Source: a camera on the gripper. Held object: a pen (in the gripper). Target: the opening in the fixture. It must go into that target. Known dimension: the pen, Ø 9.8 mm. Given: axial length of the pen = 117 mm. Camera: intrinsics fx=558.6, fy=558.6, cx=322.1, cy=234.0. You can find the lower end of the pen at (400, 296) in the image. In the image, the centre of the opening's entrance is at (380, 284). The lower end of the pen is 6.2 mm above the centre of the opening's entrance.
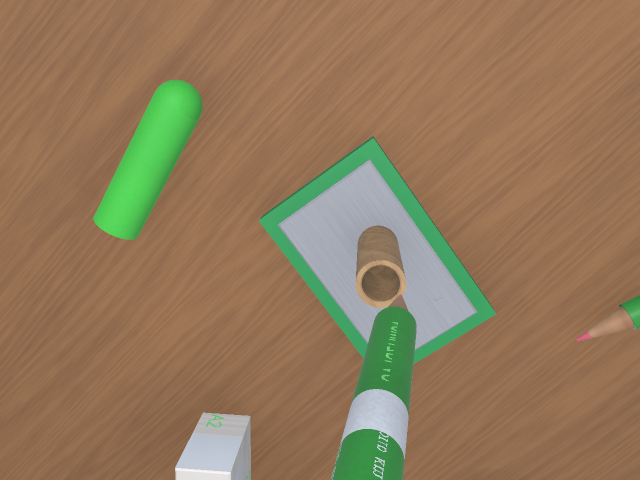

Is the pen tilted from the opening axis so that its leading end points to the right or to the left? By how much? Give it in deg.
right, 7°
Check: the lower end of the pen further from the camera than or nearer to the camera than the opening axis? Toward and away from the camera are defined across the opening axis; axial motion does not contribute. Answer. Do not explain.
further
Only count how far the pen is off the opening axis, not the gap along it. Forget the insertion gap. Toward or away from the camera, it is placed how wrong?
Too far away from the camera
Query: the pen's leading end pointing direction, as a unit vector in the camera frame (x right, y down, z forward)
[0.20, -0.26, 0.95]
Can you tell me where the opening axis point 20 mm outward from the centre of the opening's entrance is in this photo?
(383, 312)
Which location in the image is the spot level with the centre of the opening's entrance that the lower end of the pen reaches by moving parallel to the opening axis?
(399, 288)
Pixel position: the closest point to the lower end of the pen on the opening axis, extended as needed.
(381, 292)
